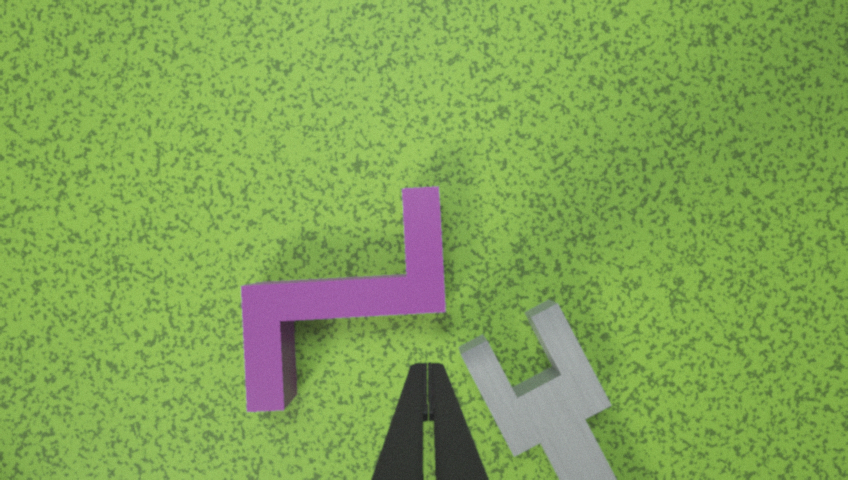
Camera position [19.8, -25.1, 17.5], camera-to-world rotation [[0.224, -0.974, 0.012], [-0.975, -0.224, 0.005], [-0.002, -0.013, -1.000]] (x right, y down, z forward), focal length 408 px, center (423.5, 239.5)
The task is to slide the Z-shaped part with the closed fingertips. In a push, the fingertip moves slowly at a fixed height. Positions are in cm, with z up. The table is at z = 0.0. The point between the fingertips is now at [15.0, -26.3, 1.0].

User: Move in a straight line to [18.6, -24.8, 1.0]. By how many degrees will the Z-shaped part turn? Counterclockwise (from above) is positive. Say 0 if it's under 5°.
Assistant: 18

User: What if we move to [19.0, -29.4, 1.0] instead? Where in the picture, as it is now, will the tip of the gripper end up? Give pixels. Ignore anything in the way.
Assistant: [523, 286]

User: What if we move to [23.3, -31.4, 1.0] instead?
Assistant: [594, 193]
